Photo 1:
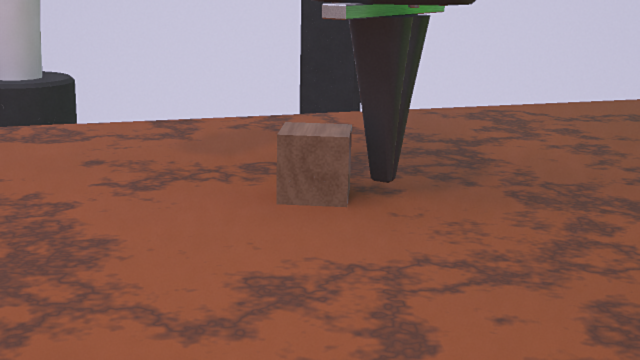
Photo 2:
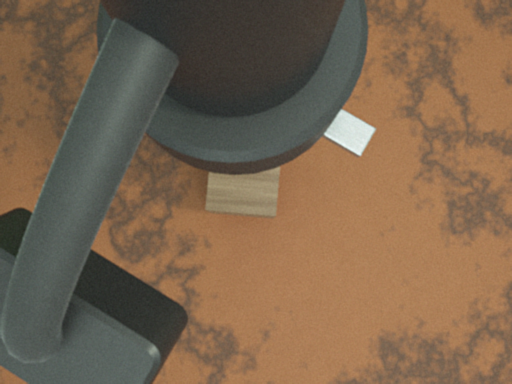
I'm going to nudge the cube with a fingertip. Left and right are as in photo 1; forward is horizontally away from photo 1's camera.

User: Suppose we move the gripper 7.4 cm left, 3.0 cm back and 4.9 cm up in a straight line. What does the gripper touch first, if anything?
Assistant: The cube
